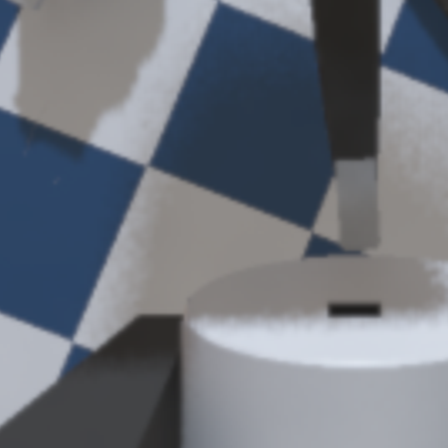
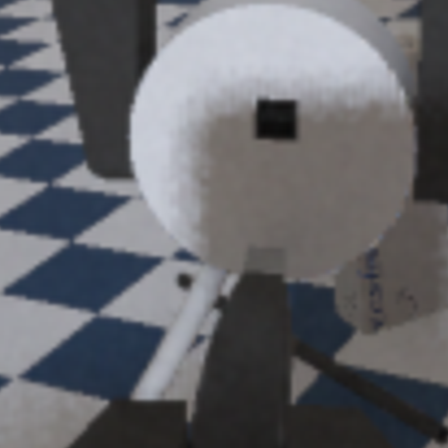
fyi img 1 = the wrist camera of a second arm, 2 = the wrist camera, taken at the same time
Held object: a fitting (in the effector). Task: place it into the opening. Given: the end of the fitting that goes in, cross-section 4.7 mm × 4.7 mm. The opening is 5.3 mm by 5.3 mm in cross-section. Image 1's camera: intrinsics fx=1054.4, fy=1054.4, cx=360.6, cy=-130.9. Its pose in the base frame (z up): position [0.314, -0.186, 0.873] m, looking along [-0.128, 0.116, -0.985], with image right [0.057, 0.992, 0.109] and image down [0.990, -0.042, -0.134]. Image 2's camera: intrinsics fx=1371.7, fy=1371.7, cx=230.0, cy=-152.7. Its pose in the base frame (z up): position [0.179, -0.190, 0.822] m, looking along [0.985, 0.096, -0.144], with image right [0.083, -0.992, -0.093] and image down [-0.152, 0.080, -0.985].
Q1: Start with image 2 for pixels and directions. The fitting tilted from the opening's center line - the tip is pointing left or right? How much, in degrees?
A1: left, 2°

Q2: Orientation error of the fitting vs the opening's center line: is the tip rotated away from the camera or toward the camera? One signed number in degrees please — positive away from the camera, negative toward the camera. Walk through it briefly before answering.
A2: If it were straight, the fitting would be seen about 25° from end-on
It's seen about 18° from end-on
Its tail end leans 25 - 18 = 7° toward the camera, so its tip points away from the camera
Final answer: +7

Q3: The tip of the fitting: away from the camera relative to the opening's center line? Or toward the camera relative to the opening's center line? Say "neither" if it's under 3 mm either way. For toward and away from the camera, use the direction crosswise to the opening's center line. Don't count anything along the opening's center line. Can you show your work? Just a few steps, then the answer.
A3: Image 2: tip at [266, 263], opening at [276, 120]
Image 1: tip at [360, 244], opening at [354, 309]
Let g be the gap along the axis, d the offset away from image 2's camera, and s the offset to the right in image 2
s ≈ 3.9 mm
In image 2 it looks 17.2 mm out along the axis: 0.34 g + 0.94 d - 0.03 s = 17.2
In image 1 it looks 7.1 mm out along the axis: 0.96 g + 0.28 d + 0.07 s = 7.1
Solving: g = 1.9 mm, d = 17.7 mm
Final answer: away
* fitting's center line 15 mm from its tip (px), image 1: [352, 117]
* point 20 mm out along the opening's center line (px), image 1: [354, 107]
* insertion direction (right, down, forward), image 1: [0.00, 0.99, -0.11]
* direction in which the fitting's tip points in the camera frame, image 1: [0.06, 1.00, 0.00]
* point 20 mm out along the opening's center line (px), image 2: [257, 178]
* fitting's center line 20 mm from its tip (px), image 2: [257, 321]
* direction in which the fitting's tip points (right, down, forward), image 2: [0.07, -0.02, 1.00]
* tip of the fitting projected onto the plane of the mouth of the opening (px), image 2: [268, 256]
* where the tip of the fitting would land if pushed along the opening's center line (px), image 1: [360, 262]
